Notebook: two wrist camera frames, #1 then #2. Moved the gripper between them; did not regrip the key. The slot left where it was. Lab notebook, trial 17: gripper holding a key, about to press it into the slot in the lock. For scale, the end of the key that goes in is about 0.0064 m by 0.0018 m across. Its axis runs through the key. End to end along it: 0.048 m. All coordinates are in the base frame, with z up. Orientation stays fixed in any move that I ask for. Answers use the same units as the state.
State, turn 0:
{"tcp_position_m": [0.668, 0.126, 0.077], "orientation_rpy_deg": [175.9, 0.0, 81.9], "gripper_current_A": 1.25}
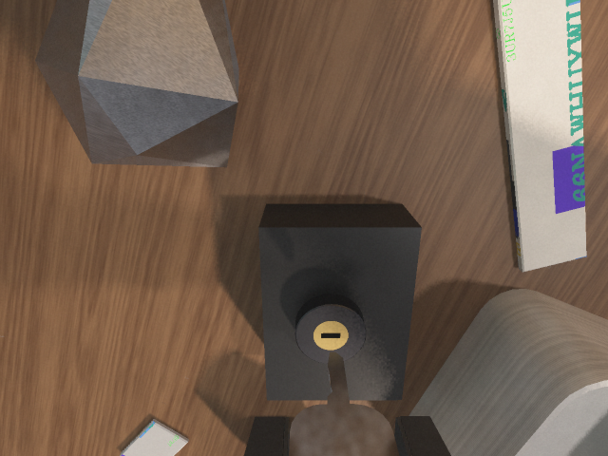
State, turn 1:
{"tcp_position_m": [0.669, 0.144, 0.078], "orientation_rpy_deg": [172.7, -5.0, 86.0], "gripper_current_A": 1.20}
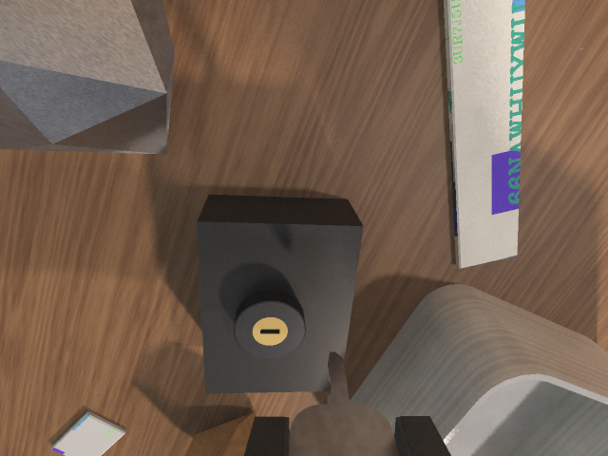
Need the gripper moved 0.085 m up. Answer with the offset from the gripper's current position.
[0.000, 0.000, 0.085]
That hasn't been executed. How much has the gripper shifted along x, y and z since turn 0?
[0.001, 0.018, 0.001]
